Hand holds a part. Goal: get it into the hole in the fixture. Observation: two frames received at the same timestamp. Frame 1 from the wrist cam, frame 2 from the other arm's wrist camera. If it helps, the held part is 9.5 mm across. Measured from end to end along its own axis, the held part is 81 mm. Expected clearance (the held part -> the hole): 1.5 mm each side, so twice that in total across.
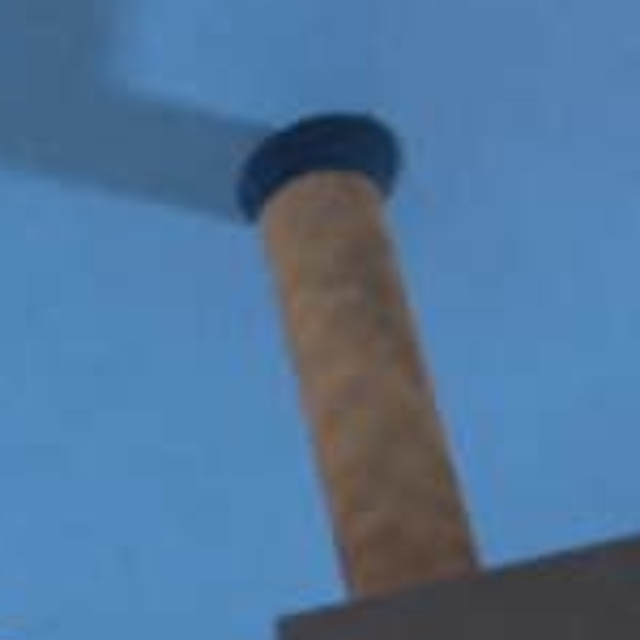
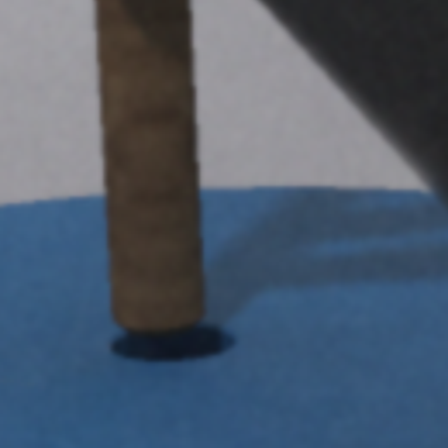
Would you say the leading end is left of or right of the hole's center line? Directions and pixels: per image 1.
Left

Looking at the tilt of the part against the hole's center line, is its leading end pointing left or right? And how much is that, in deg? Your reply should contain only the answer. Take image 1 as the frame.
0°

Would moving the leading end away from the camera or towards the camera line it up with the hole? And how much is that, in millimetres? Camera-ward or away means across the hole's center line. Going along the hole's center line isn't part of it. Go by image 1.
1 mm towards

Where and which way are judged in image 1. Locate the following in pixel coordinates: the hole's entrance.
x=320, y=177

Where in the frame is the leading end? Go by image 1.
x=315, y=203

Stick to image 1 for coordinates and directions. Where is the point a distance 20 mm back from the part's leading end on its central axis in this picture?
x=368, y=409

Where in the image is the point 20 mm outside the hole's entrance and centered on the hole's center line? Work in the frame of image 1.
x=374, y=381

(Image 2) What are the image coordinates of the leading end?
x=159, y=327

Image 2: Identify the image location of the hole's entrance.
x=173, y=341

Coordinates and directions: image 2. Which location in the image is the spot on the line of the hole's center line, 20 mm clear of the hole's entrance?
x=164, y=146

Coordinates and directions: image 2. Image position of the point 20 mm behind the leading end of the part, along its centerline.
x=149, y=133

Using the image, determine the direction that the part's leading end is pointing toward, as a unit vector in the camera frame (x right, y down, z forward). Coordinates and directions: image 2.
[0.03, 0.98, 0.21]

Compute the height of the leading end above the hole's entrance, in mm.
1

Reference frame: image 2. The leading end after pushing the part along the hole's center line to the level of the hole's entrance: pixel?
x=159, y=340

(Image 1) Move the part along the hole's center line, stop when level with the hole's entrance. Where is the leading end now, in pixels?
x=312, y=190
